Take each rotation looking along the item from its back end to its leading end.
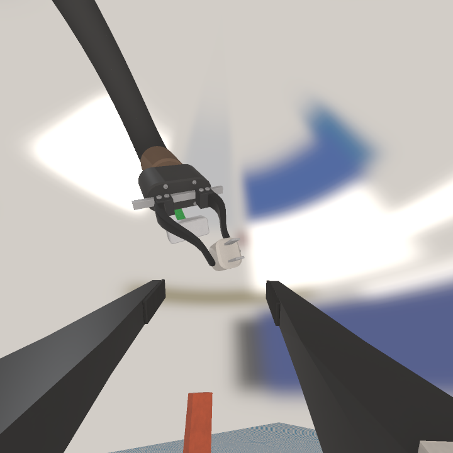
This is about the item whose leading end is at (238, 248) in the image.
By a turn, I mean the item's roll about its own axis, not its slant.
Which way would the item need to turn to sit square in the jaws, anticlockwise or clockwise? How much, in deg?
clockwise, 8°
